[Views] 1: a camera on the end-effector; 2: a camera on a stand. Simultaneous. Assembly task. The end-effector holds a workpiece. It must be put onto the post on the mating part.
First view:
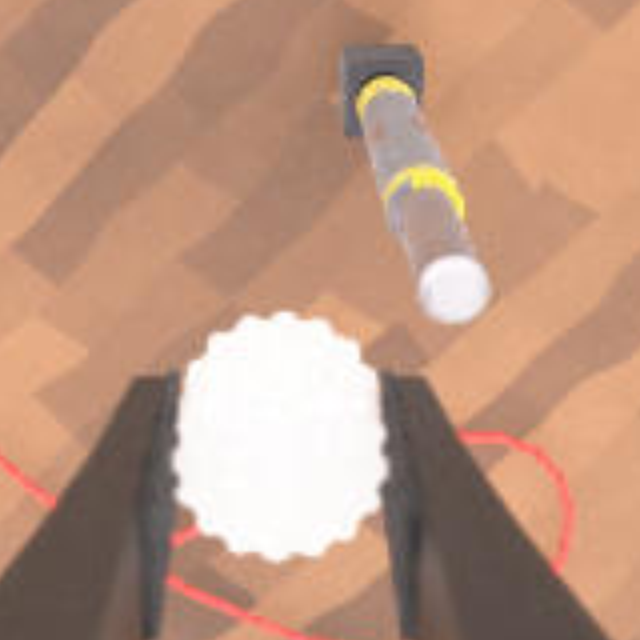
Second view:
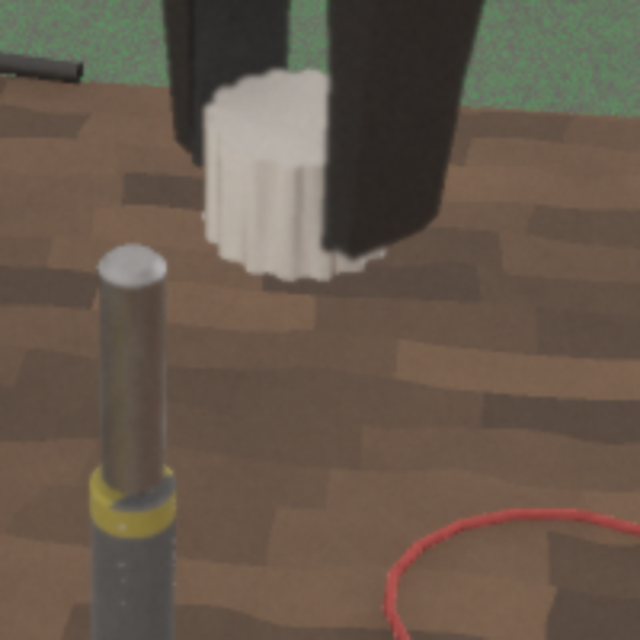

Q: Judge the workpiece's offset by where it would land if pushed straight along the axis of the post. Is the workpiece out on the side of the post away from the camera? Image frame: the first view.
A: Yes
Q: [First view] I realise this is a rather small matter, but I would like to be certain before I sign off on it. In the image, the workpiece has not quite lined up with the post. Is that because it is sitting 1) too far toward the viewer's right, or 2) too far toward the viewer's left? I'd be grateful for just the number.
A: 2
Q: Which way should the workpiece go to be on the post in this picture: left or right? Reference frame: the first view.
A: right
